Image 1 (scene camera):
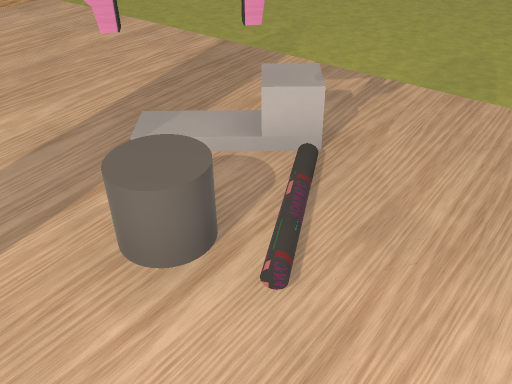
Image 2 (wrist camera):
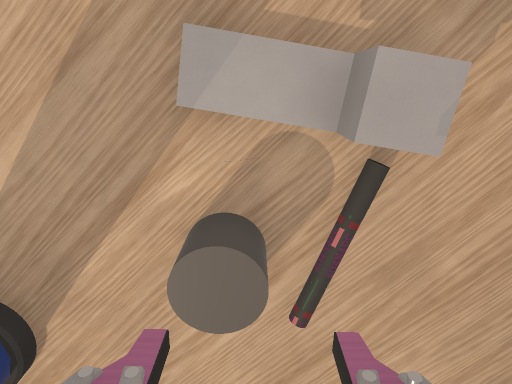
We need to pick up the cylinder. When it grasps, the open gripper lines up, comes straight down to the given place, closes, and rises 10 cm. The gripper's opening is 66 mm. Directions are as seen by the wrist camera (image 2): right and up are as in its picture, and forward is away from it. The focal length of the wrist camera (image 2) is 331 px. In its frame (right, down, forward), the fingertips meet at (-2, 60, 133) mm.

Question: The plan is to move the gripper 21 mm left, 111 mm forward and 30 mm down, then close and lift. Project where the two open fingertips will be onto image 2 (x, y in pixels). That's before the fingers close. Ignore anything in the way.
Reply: (180, 312) and (269, 314)

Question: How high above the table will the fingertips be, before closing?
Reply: 27 mm

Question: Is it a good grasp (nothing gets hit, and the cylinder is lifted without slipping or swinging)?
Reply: No

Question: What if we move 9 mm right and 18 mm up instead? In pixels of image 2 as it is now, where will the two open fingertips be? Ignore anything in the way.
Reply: (191, 293) and (355, 296)

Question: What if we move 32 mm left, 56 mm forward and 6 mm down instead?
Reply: (139, 306) and (254, 308)

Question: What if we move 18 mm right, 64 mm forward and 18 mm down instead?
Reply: (226, 320) and (337, 322)

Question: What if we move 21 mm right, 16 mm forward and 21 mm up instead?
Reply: (224, 277) and (370, 279)

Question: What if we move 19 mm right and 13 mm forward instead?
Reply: (220, 325) and (369, 328)

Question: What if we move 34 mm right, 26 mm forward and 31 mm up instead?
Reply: (254, 249) and (391, 252)

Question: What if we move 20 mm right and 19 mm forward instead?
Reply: (224, 320) and (367, 322)
